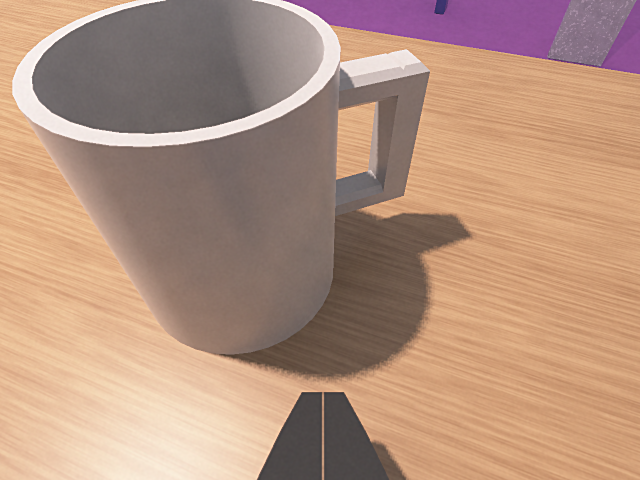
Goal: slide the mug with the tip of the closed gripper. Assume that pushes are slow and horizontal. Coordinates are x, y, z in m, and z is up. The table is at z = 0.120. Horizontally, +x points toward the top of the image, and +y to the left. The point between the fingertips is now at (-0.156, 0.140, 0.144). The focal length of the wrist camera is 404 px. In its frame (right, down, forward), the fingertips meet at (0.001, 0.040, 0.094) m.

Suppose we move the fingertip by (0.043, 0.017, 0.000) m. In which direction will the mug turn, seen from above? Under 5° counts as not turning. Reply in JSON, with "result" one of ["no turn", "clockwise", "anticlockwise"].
{"result": "no turn"}

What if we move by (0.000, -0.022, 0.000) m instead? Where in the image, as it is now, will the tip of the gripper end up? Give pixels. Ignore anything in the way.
(417, 412)
